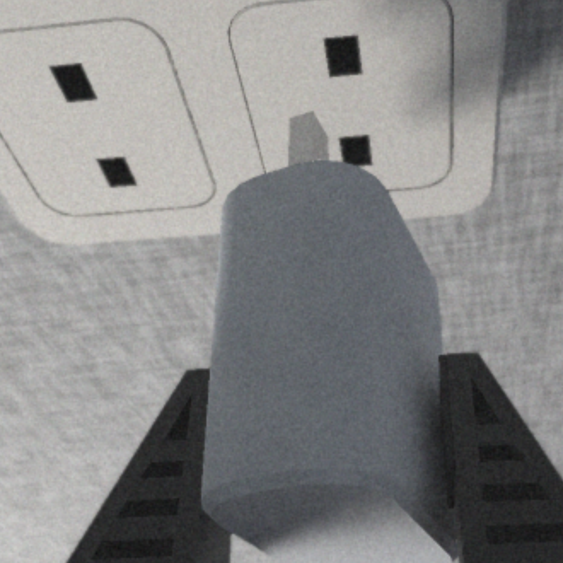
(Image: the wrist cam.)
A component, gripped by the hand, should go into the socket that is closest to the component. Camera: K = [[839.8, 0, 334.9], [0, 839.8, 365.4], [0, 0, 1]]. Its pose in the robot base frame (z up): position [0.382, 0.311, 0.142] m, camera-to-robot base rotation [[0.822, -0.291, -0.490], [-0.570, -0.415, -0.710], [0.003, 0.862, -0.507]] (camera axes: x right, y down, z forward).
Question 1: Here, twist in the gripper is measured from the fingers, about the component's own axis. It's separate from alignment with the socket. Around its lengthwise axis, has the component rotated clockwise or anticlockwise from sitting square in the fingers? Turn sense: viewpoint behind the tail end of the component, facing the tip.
anticlockwise
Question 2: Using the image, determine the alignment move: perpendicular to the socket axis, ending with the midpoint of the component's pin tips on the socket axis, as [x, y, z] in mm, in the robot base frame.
[2.1, -1.5, 0.0]
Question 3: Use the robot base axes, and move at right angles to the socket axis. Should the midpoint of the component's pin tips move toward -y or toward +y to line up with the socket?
-y
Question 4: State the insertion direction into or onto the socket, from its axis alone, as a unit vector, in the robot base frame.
[0.00, 0.00, -1.00]
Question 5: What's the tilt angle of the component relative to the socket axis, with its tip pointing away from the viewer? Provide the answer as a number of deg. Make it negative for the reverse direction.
-0.9
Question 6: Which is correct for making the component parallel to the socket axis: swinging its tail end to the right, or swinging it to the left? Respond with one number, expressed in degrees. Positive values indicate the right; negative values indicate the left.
-0.5
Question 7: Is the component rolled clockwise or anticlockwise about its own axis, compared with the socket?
anticlockwise
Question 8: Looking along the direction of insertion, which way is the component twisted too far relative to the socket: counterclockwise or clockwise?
counterclockwise
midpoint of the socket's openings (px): (350, 107)
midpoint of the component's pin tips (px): (335, 170)
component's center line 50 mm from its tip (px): (339, 440)
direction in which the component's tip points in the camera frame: [-0.01, -0.87, 0.49]
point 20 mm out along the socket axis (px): (351, 192)
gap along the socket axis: 1.52 cm
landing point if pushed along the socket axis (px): (335, 106)
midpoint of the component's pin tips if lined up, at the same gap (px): (351, 170)
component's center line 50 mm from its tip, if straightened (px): (336, 438)
